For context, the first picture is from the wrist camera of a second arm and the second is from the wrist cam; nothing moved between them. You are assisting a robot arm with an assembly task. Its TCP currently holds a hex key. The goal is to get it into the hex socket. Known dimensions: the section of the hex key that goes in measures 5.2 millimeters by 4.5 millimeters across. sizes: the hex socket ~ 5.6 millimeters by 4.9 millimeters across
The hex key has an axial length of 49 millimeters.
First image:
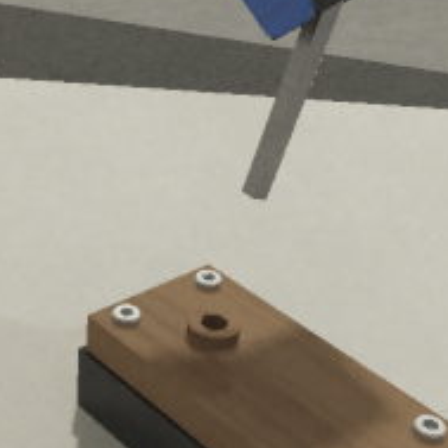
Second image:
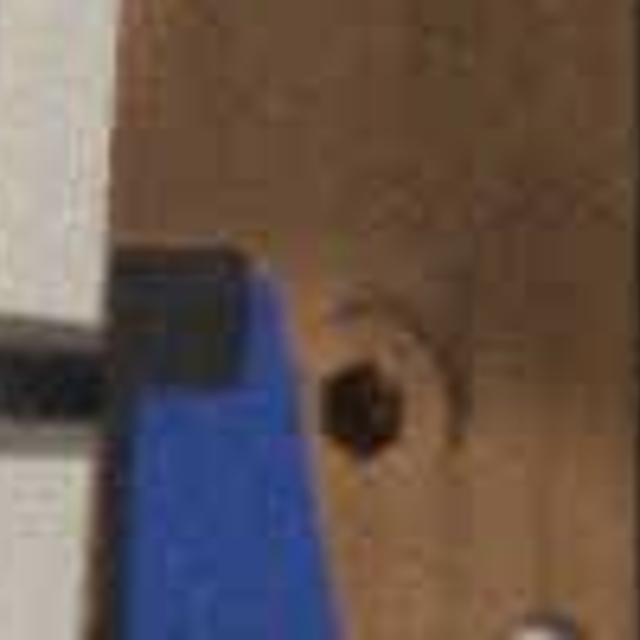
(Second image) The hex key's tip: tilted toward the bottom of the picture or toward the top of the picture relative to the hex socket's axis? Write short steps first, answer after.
Tip at (270, 402)
30 mm back along its center line: (57, 387)
If it were straight, that would be at (175, 467)
The difference has a component of 76.8 px toward the top of the picture
At about 27.01 px/mm, that's 76.8 / 27.01 = 2.8 mm
Its tail end leans asin(2.8 / 30) = 5° that way, so its tip points toward the bottom of the picture
Answer: Down
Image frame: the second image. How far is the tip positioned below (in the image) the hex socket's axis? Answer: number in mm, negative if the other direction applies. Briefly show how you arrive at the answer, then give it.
Tip at (270, 402), hex socket at (363, 410)
Gap along the axis ≈ 27.4 mm
Pushed straight in, it lands at (329, 361)
Its miss has a component of 48.1 px toward the top of the picture
Scale that way ≈ 18.42 px/mm
Offset = 48.1 / 18.42 = 2.6 mm
Answer: -2.6
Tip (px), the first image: (254, 194)
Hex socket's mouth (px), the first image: (214, 322)
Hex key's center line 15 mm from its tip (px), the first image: (286, 109)
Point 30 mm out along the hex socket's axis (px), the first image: (237, 177)
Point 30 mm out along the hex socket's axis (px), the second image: (304, 465)
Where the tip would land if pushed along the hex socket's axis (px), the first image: (231, 324)
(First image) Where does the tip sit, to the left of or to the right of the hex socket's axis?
Right
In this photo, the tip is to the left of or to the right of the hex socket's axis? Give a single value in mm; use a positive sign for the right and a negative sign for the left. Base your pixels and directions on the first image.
3.3
